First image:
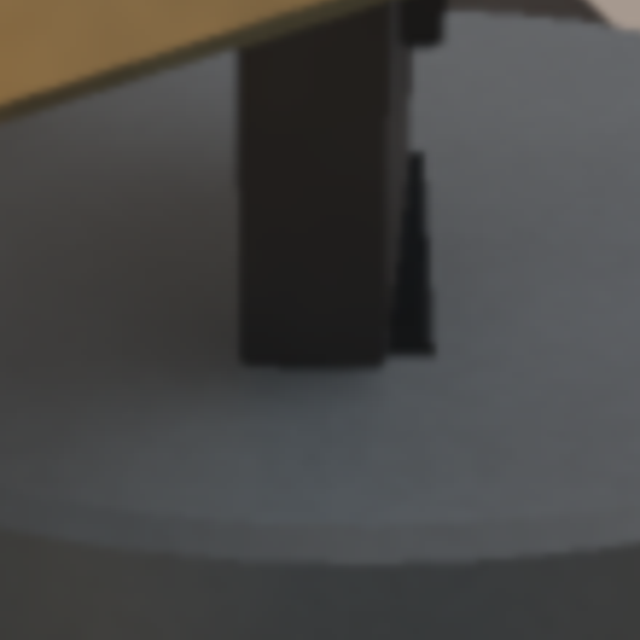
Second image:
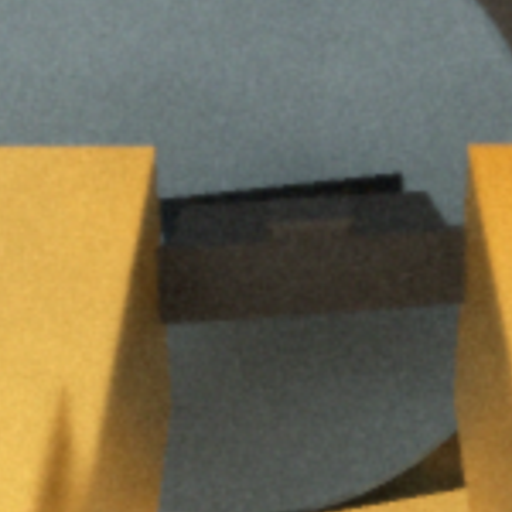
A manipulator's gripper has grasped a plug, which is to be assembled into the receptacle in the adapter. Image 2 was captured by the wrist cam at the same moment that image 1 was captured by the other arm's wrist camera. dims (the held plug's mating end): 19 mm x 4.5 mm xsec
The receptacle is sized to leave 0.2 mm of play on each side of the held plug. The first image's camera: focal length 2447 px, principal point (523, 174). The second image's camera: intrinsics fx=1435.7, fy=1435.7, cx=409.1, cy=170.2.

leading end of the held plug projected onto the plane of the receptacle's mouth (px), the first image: (333, 261)
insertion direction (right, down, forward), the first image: [-0.02, 0.94, 0.35]
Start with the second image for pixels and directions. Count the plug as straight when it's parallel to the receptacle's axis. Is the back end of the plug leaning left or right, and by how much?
Right, 2°
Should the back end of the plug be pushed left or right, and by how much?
Left, 2°
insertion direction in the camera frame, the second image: [-0.06, -0.16, 0.99]
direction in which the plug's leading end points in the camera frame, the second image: [-0.10, -0.15, 0.98]
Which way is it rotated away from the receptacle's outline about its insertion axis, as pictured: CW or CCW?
CW
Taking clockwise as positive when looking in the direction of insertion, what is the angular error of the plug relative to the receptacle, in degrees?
3°
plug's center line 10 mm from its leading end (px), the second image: (310, 251)
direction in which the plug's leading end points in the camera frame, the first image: [-0.03, 0.92, 0.38]
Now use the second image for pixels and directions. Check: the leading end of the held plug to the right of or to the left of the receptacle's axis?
right
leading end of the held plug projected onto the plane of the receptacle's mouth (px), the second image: (306, 224)
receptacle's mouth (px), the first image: (360, 243)
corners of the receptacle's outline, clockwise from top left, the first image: (298, 150), (424, 150), (435, 357), (280, 358)
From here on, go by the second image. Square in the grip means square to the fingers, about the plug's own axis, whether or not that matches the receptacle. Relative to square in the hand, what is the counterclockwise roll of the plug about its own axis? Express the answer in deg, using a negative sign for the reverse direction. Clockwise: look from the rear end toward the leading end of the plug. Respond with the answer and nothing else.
3
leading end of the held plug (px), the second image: (306, 225)
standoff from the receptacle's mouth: 0.5 mm
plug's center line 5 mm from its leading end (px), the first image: (334, 112)
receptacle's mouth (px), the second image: (283, 215)
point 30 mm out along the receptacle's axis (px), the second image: (270, 314)
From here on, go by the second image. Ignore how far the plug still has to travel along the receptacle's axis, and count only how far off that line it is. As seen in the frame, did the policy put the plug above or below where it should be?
Below
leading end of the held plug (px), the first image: (333, 248)
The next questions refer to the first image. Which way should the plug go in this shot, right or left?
It should go right.
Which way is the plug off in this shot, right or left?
It's off to the left.
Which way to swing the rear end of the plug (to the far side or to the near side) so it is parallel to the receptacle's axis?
far side
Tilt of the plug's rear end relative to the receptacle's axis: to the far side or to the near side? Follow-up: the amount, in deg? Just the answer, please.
near side, 2 deg
